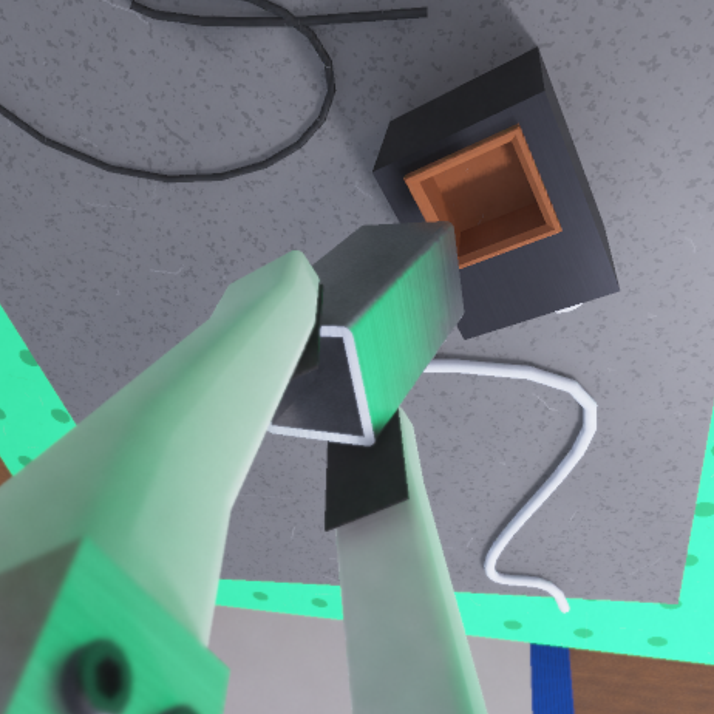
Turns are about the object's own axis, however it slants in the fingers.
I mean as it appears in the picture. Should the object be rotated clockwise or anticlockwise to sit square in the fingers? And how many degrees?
anticlockwise, 14.6°
